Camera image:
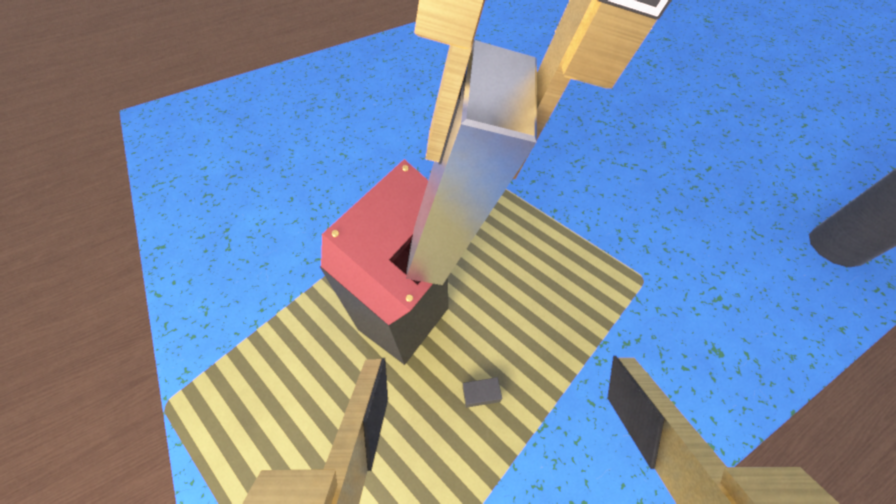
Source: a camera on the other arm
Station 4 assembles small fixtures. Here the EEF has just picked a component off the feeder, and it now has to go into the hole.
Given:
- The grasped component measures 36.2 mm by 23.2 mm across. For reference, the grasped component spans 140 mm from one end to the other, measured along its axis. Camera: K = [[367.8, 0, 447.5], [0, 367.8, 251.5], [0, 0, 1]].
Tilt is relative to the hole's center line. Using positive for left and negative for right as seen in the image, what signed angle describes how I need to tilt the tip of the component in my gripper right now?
6°

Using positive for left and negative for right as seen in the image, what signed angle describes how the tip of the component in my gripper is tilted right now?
-6°

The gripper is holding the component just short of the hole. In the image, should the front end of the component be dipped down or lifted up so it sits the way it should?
up

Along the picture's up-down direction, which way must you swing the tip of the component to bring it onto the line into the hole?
Upward

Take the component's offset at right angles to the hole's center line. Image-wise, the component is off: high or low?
Low

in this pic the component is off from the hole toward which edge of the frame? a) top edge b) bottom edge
b

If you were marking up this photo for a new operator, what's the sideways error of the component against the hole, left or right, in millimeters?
Right, 3 mm

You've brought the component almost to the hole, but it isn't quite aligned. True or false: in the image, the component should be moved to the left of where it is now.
True

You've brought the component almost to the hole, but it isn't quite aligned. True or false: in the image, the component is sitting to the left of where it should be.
False

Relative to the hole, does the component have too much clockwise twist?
No.

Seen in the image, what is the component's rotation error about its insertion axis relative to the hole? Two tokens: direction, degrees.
anticlockwise 30
